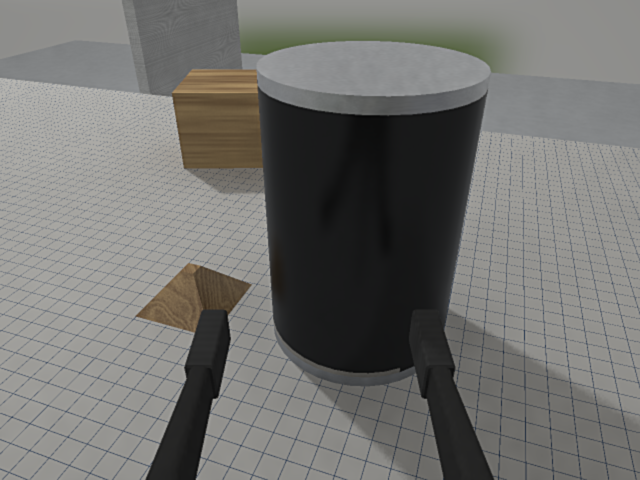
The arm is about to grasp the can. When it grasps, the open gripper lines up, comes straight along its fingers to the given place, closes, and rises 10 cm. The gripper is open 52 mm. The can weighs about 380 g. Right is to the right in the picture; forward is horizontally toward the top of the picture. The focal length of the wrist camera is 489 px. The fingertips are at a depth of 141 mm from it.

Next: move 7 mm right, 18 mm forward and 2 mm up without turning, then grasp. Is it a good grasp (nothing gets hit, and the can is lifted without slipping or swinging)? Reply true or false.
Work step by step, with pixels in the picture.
Open fingertips: [258, 281] and [423, 281]
Their height above the table: 53 mm
Way in: clear.
Between the pads: nothing. They close 4 mm short of it.
Answer: false

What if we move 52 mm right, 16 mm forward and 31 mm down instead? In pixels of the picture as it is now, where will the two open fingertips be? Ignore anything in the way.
[393, 359] and [542, 359]

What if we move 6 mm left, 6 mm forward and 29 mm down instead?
[222, 377] and [379, 377]
